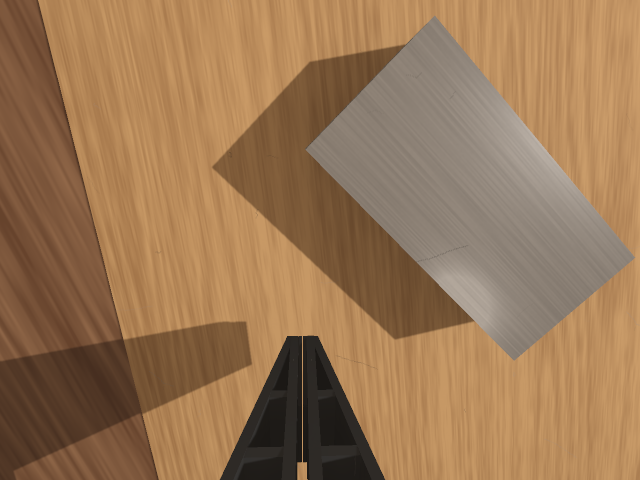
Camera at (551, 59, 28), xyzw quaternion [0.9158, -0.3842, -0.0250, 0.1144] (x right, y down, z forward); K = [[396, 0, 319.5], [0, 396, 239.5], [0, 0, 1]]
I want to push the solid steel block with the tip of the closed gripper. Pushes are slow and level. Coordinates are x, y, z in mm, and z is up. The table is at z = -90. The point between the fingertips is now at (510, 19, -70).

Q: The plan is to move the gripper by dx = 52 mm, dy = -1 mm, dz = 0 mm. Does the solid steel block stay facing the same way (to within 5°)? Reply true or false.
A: true

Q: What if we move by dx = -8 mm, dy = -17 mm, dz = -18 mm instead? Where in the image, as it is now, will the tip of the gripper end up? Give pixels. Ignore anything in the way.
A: (322, 381)
